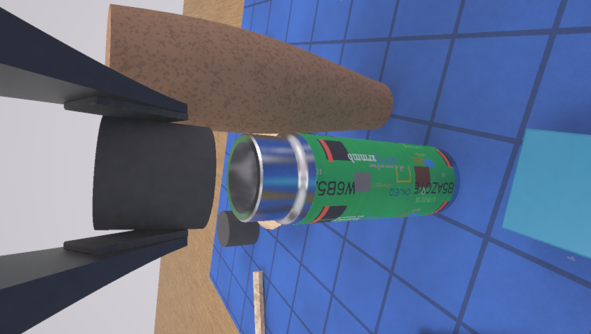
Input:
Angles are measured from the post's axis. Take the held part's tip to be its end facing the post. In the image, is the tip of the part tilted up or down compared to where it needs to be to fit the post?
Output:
down
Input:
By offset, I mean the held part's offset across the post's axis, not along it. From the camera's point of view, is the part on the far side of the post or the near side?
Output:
The far side
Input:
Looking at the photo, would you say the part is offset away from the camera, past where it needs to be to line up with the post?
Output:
Yes
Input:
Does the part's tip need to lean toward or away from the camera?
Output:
It needs to lean away from the camera.
